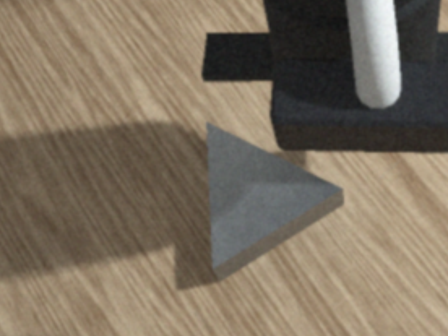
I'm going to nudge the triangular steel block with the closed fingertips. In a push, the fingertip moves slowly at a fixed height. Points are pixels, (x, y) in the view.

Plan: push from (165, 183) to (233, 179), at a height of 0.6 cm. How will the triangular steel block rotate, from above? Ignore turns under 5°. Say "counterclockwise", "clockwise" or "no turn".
clockwise
